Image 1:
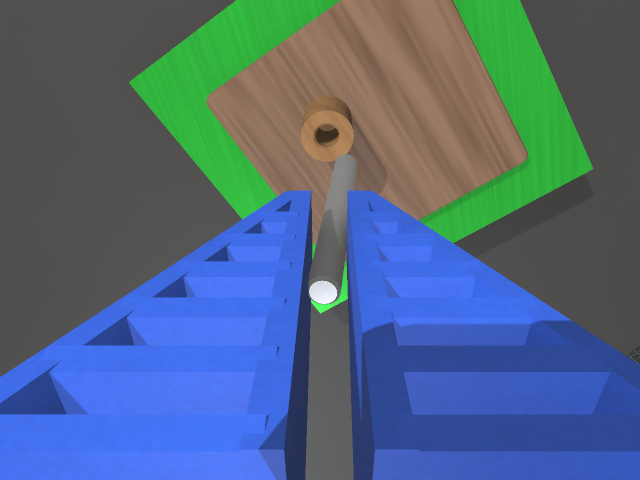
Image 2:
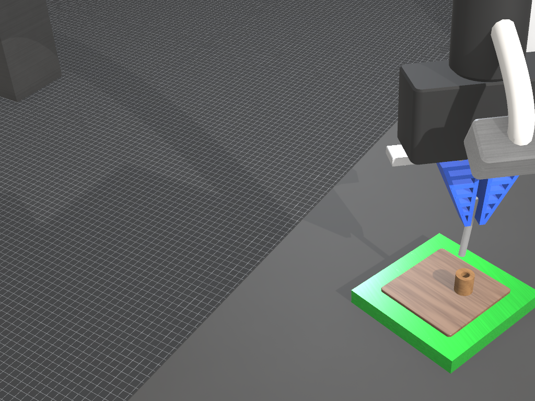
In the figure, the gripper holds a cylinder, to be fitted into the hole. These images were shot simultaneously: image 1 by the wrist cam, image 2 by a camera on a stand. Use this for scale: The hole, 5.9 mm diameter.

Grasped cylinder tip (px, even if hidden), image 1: (346, 163)
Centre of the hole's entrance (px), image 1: (327, 136)
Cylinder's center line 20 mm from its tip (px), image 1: (339, 202)
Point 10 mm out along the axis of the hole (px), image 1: (327, 150)
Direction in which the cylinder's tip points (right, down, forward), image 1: [0.09, -0.48, 0.87]
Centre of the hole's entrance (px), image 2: (465, 274)
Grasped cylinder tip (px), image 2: (461, 255)
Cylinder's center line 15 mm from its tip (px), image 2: (465, 238)
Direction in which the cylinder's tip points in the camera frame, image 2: [-0.04, 0.81, 0.58]
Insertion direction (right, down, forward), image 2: [0.05, 0.81, 0.59]
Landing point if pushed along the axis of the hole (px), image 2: (459, 274)
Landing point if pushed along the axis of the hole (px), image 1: (344, 137)
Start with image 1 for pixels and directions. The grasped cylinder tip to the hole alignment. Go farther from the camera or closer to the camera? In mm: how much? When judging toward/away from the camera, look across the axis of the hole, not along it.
0.5 mm closer
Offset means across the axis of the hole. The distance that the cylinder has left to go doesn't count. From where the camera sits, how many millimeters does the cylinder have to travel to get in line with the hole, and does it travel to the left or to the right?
4.2 mm, to the left
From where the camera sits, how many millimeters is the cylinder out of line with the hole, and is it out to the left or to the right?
4.2 mm, to the right
